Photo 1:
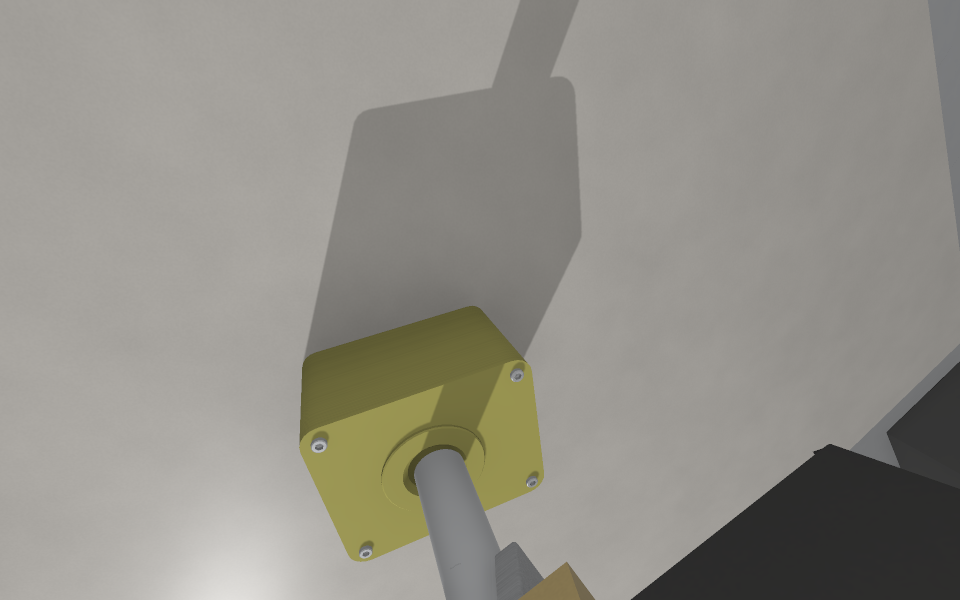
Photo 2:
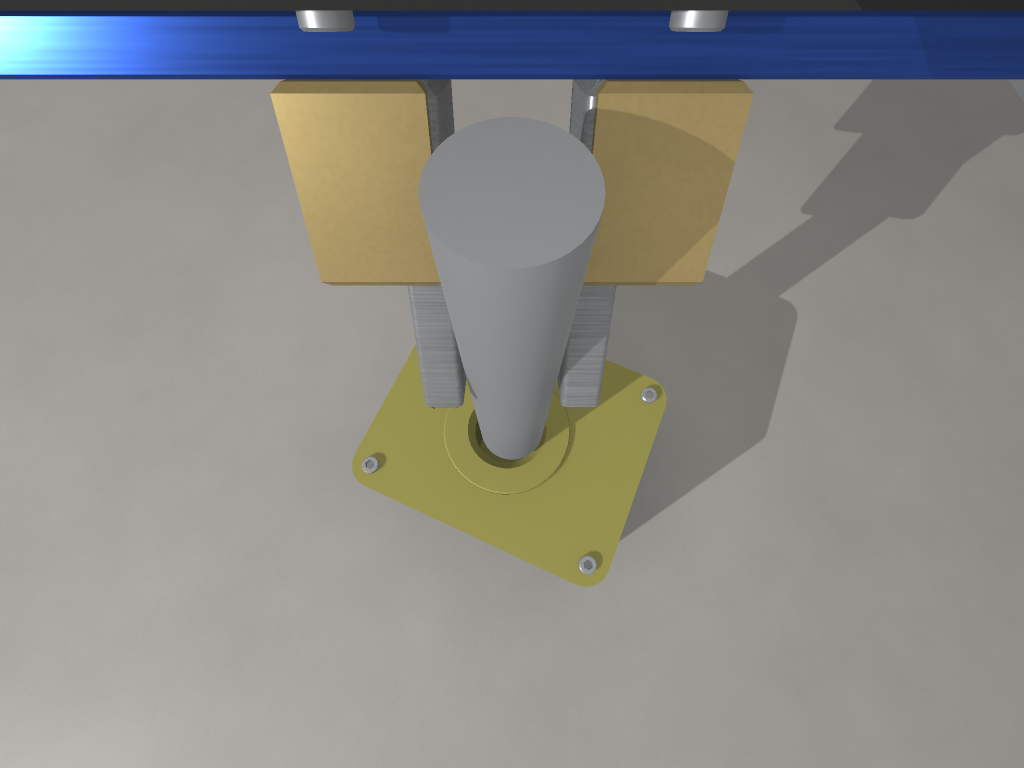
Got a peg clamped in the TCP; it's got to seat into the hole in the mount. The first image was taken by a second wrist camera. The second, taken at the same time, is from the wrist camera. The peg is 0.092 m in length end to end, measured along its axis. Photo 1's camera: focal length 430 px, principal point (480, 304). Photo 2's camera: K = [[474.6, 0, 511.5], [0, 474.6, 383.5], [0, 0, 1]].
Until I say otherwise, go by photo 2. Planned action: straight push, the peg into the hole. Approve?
Not yet. Shift the peg 1.3 mm to the left. Then push it straight in.
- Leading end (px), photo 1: (439, 469)
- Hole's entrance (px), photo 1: (435, 471)
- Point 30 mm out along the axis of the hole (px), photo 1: (463, 551)
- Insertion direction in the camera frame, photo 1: [-0.34, -0.38, 0.86]
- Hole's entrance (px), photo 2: (507, 428)
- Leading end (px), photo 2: (511, 429)
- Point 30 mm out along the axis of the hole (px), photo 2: (508, 395)
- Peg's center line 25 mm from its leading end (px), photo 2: (511, 403)
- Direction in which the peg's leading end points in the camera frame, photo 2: [0.00, 0.32, 0.95]
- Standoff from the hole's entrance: 0.3 mm
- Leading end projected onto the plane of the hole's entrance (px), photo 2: (511, 429)
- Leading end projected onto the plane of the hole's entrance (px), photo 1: (439, 468)
